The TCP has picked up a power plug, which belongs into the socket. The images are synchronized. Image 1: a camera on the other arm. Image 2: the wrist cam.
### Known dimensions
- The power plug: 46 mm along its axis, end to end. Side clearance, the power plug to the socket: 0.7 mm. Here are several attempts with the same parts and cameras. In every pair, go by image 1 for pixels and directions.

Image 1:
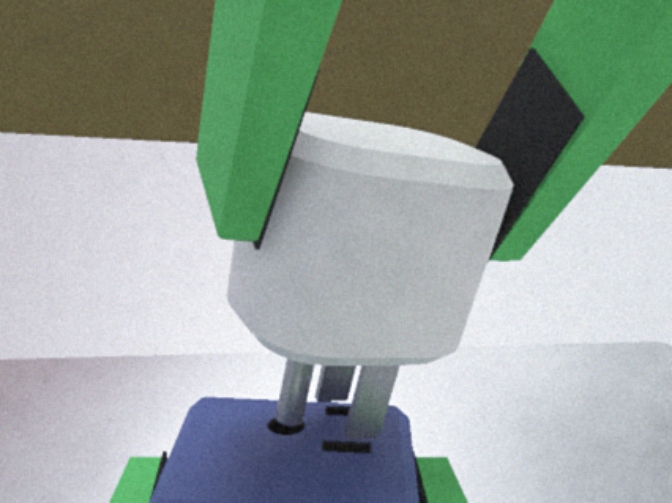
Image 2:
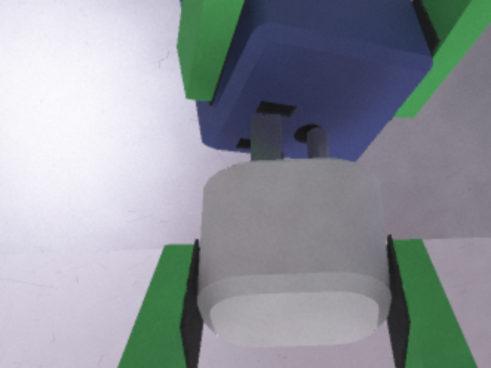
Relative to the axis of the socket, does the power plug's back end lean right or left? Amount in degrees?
right, 10°

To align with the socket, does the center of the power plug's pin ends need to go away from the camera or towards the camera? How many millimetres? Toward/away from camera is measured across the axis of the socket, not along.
away, 2 mm

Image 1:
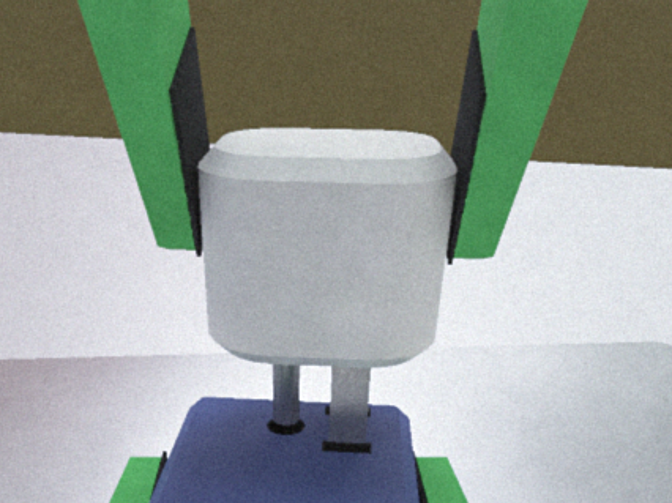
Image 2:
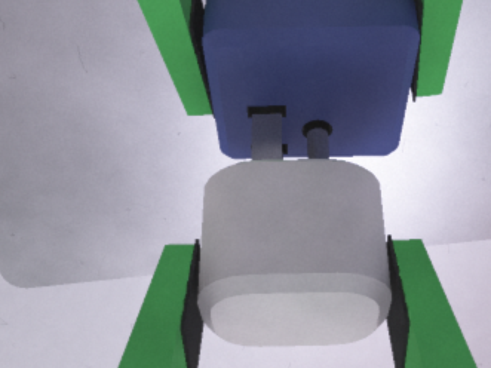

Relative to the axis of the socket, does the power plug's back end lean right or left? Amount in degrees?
0°

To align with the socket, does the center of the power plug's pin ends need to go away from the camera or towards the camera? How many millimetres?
0 mm

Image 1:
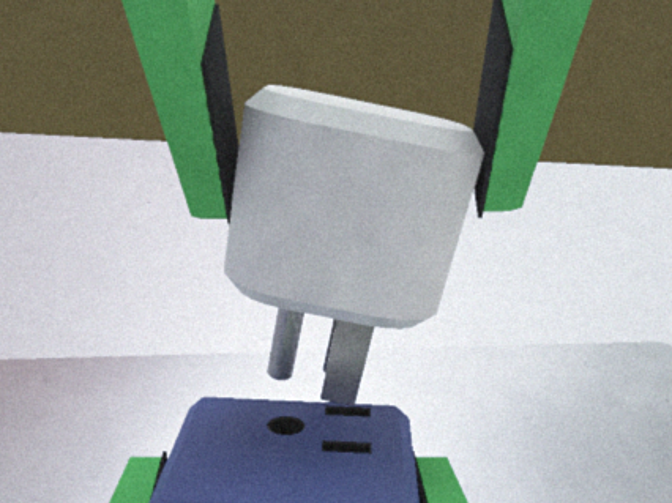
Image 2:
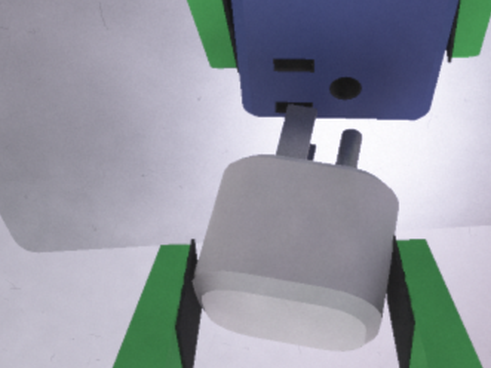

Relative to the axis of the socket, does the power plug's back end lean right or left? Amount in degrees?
right, 10°

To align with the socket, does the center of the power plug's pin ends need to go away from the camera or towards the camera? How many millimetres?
towards, 7 mm

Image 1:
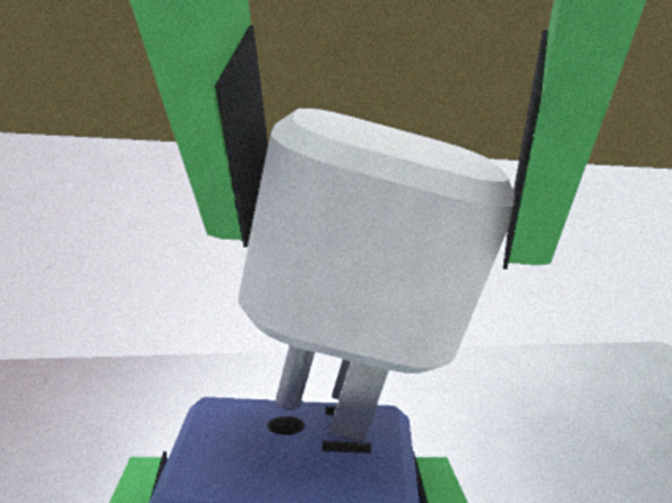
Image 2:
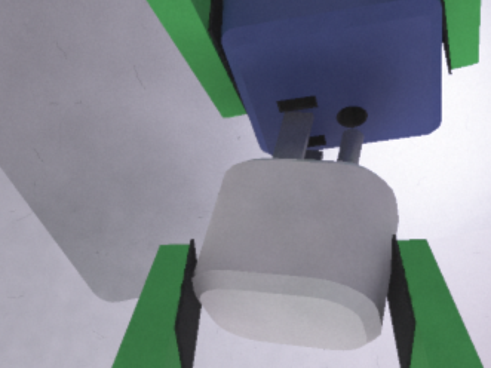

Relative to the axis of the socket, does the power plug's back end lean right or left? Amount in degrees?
right, 13°

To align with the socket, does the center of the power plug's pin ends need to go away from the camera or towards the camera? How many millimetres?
towards, 2 mm

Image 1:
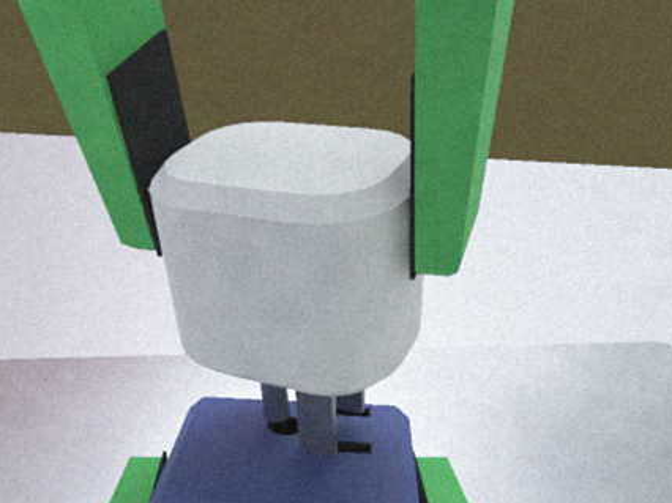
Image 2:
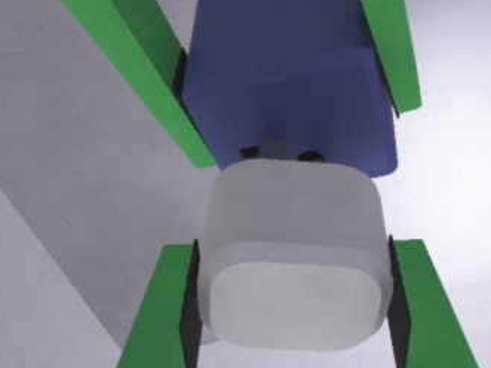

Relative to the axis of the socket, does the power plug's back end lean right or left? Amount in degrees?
left, 4°

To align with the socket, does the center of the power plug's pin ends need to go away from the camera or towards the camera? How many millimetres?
away, 1 mm

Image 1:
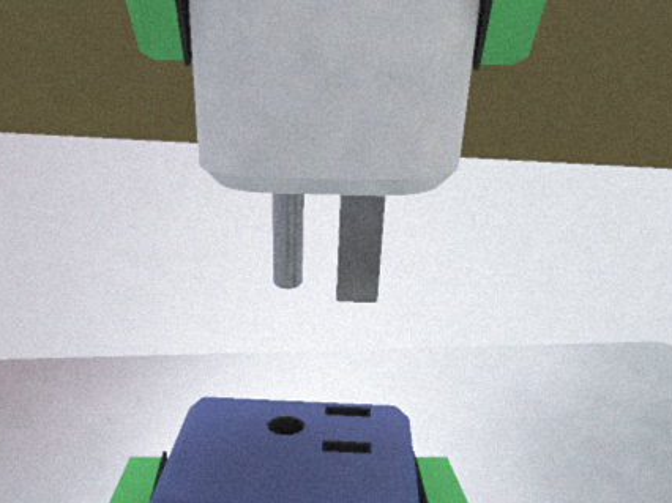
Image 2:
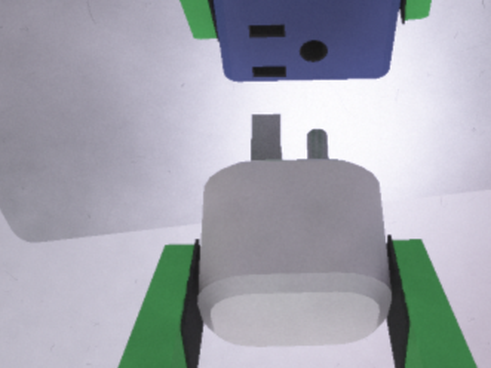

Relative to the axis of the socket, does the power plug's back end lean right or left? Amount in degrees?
0°
